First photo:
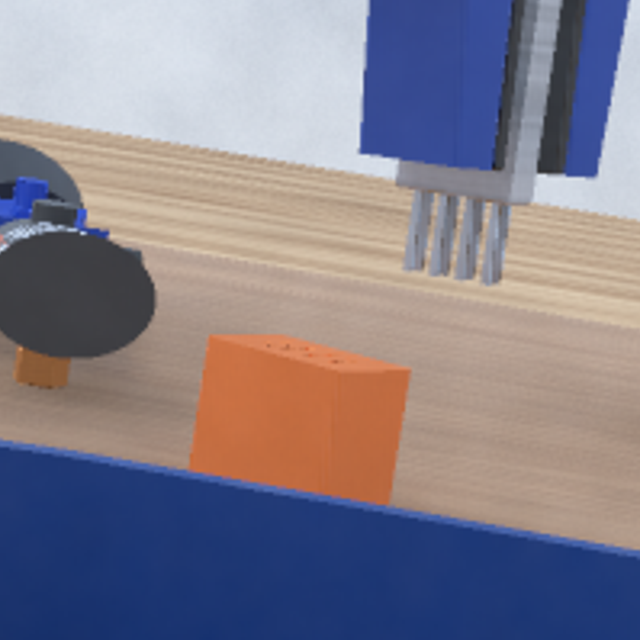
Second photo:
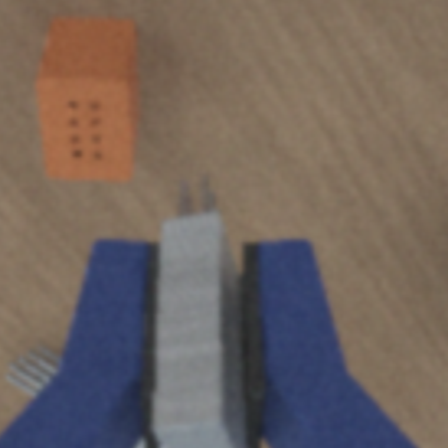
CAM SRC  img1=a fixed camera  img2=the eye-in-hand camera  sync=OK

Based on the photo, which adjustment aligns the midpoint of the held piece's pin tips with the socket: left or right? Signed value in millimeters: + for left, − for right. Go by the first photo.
11.6
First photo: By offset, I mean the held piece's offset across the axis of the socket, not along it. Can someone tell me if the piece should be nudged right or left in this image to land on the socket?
It should be nudged left.
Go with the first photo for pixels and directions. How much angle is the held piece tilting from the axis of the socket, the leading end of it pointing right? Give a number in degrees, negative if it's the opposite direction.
1
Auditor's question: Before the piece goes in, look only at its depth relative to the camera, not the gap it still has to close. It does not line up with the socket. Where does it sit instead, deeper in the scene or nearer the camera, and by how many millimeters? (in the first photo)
Deeper in the scene, 9.0 mm
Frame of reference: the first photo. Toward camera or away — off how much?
9.0 mm away from the camera.
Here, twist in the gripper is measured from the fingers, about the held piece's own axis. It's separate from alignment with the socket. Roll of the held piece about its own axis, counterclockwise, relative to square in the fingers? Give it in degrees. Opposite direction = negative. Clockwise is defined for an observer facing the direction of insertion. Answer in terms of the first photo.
14
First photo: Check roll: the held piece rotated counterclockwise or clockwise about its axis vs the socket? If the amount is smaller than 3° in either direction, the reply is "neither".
Counterclockwise
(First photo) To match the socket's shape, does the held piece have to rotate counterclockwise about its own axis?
No
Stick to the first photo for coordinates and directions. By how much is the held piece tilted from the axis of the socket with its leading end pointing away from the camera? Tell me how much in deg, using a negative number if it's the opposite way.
-2
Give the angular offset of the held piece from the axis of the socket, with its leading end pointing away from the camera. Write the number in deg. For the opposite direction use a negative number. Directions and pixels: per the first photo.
-2
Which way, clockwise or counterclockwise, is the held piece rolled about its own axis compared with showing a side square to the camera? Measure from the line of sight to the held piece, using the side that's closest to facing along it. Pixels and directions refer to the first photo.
Clockwise
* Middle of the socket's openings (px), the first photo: (309, 352)
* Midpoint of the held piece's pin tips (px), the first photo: (451, 277)
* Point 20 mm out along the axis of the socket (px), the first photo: (344, 130)
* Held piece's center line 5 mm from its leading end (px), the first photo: (459, 223)
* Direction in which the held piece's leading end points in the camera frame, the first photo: [-0.14, 0.98, 0.14]
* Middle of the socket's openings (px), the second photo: (85, 131)
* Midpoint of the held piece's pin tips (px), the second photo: (203, 203)
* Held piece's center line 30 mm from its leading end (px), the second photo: (202, 415)
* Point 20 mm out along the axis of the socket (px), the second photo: (64, 254)
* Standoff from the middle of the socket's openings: 7.6 mm
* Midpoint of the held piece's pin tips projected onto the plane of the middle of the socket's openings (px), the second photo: (204, 160)
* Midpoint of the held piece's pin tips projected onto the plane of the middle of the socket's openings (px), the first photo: (438, 359)
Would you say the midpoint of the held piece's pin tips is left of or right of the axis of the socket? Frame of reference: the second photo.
Right
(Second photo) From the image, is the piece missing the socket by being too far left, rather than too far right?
No
